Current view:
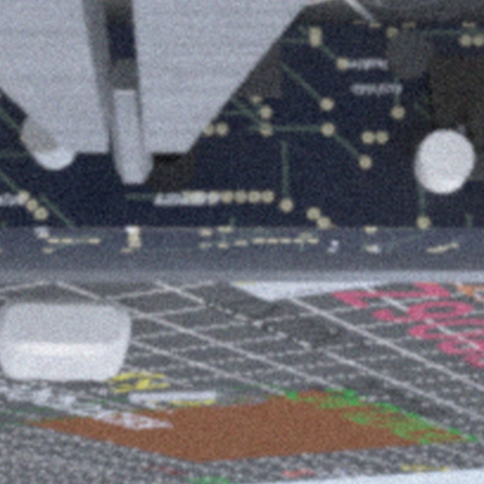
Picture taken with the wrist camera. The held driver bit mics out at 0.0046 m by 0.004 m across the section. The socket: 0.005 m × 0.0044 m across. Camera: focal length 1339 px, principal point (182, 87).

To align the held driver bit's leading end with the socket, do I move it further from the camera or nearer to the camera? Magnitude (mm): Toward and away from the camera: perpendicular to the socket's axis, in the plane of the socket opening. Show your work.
Tip at (134, 168), socket at (166, 148)
Gap along the axis ≈ 2.3 mm
Pushed straight in, it lands at (134, 174)
Its miss has a component of 23.6 px nearer to the camera
Scale that way ≈ 7.06 px/mm
Offset = 23.6 / 7.06 = 3.3 mm
Answer: 3.3 mm further
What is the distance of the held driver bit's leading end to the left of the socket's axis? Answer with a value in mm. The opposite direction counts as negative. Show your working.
Tip at (134, 168), socket at (166, 148)
Gap along the axis ≈ 2.3 mm
Pushed straight in, it lands at (134, 174)
Its miss has a component of 33.3 px to the left
Scale that way ≈ 7.5 px/mm
Offset = 33.3 / 7.5 = 4.4 mm
Answer: +4.4
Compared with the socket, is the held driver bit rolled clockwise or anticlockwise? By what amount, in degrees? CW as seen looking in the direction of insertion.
0°
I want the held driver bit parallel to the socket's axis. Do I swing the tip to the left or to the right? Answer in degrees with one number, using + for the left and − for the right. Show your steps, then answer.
Tip at (134, 168)
30 mm back along its center line: (124, 78)
If it were straight, that would be at (124, 77)
The difference has a component of 0.0 px to the right
At about 9.04 px/mm, that's 0.0 / 9.04 = 0.0 mm
Its rear end leans asin(0.0 / 30) = 0° that way
Answer: 0
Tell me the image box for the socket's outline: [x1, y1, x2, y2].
[148, 133, 183, 164]
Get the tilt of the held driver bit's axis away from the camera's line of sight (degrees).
20
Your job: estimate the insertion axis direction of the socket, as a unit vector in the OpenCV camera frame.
[0.00, 0.39, 0.92]
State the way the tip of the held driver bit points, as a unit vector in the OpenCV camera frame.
[0.00, 0.39, 0.92]
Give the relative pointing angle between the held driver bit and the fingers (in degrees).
0
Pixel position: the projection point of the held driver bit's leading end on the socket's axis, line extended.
(166, 142)
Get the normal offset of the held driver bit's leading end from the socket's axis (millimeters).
5.6
